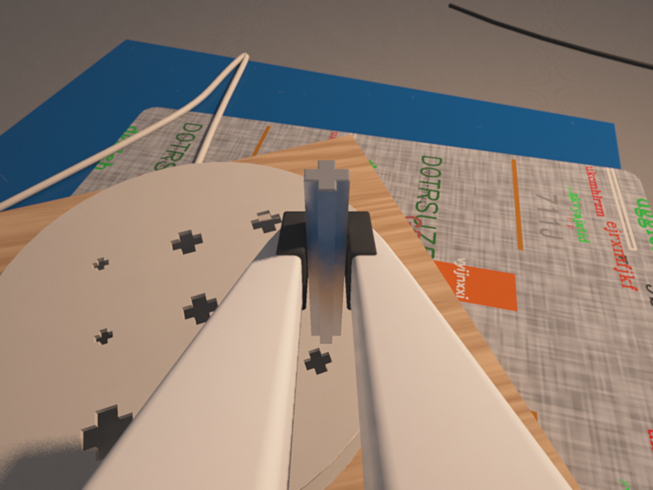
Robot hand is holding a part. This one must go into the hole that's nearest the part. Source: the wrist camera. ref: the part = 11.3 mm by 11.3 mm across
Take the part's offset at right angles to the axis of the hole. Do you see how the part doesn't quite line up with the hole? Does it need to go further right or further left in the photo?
It needs to go further left.
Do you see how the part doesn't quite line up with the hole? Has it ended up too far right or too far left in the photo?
It's ended up too far right.
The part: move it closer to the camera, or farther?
Farther
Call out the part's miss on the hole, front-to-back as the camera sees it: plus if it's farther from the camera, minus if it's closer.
-3.5 mm
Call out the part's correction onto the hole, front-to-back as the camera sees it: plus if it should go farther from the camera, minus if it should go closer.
+3.5 mm
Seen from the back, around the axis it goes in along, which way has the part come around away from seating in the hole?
Clockwise
